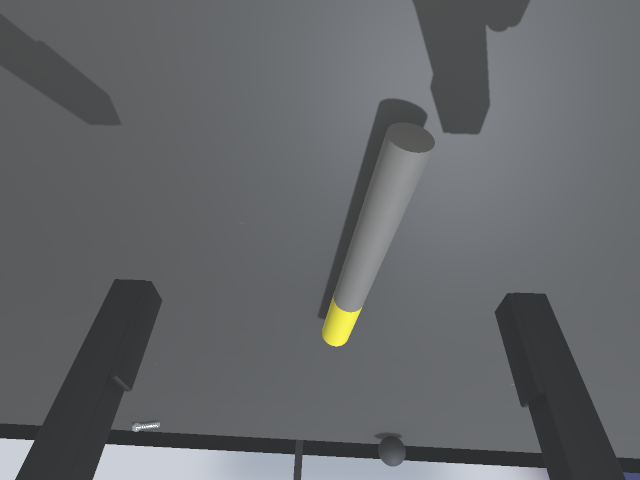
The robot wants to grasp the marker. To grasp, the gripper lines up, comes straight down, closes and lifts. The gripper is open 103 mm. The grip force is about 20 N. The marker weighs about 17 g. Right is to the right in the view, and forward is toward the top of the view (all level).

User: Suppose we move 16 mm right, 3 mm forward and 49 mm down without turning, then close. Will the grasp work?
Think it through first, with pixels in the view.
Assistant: Open fingertips: (237, 178) and (512, 185)
Their height above the table: 4 mm
Way in: clear.
The fingers overlap it by 12 mm from their tips.
Width at the pads: 16 mm
Once gripped, the pads press on it head-on.
Weight: about 17 g
Center of mass: (361, 264), 47 mm horizontally from the middle of where it's gripped
The pads can hold that.
Answer: Yes

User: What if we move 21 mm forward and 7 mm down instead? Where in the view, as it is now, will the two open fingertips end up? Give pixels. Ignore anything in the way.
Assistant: (141, 227) and (520, 239)

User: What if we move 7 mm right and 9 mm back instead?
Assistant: (188, 306) and (513, 317)
